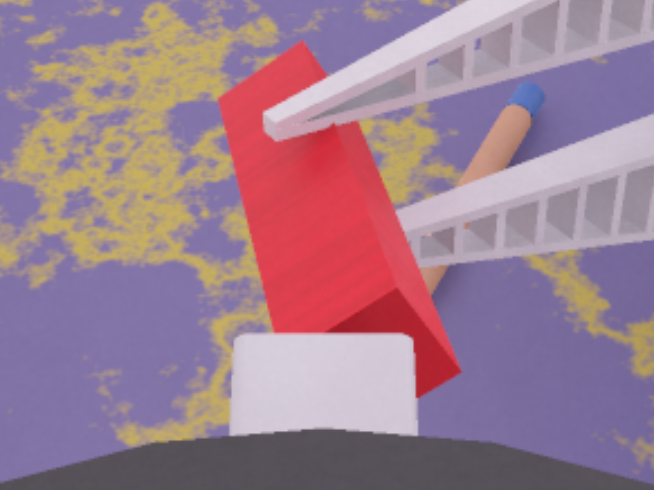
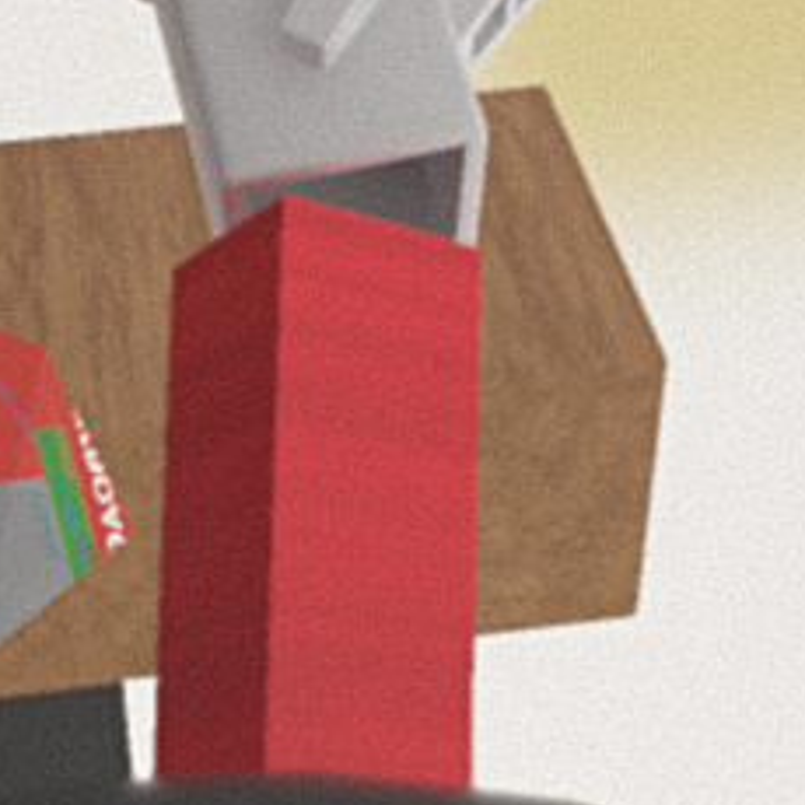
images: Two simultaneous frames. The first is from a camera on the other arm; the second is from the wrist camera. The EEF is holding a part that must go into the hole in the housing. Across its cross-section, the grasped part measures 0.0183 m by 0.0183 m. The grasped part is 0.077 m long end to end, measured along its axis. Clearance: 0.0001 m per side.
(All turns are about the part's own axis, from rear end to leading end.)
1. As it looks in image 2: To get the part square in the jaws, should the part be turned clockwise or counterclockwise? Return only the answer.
Counterclockwise
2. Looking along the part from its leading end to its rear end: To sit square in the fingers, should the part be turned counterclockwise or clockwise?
Clockwise
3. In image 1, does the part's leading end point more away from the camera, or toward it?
Toward
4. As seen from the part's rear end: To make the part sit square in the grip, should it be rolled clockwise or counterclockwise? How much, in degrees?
Counterclockwise, 31 degrees
